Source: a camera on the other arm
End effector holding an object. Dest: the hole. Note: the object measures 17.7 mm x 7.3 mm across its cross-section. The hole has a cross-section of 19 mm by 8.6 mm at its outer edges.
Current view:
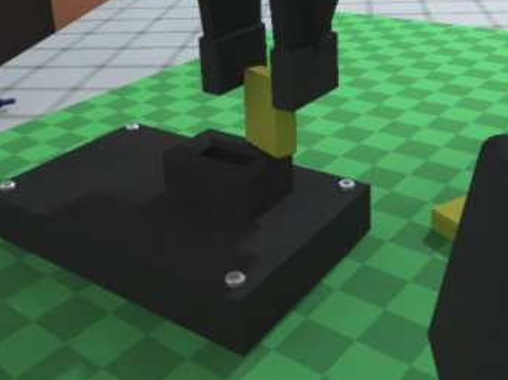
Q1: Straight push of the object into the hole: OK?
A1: Not yet. Swing the object's top 2 degrees toward the camera, pivoting on its leading end. Twist it 23 degrees counterclockwise, as seen from its top. Shift the object 1.37 cm left and 0.09 cm away from the camera. Then guide it straight in.

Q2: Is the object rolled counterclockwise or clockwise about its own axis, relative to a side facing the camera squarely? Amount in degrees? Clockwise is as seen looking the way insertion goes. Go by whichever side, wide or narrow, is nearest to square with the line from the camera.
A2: Counterclockwise, 32 degrees

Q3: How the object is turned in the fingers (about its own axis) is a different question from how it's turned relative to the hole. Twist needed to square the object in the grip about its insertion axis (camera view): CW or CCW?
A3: CCW

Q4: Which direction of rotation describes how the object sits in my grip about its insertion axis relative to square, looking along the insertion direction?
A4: Clockwise
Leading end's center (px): (270, 148)
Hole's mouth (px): (226, 151)
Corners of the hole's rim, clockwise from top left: (194, 149), (211, 140), (259, 152), (242, 163)
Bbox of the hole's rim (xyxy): [194, 140, 259, 163]
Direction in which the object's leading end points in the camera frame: [0.04, 0.96, 0.27]

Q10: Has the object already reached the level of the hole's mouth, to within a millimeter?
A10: Yes
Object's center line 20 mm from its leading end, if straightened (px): (267, 87)
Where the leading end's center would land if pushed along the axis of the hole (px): (270, 149)
